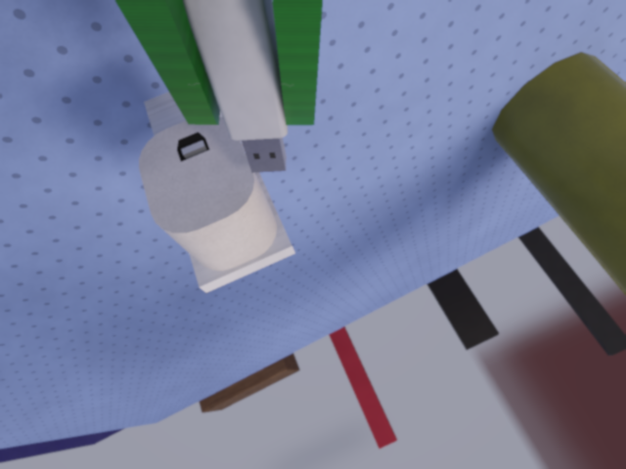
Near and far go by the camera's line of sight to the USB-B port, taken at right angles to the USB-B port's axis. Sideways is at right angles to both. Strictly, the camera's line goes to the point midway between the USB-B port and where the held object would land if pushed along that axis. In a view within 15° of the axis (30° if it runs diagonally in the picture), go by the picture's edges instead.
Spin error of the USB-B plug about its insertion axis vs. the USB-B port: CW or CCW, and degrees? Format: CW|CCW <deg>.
CW 22
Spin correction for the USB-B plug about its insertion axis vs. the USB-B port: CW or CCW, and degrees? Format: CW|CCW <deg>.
CCW 22
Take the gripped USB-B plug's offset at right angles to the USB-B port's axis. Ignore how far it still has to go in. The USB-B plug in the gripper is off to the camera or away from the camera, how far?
To the camera, 22.6 mm.
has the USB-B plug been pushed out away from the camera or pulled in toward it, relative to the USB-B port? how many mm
pulled in toward the camera, 22.6 mm
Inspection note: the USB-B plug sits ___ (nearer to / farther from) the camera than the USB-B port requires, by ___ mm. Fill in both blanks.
Nearer to, 22.6 mm
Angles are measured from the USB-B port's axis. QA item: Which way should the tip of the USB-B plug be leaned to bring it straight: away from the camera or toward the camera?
The tip should be leaned 4° away from the camera.
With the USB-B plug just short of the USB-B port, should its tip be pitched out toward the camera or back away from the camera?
Back away from the camera
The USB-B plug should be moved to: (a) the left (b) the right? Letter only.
a
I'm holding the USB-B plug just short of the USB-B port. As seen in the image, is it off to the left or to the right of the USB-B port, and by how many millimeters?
To the right, 15.8 mm
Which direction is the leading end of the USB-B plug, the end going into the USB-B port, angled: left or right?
left
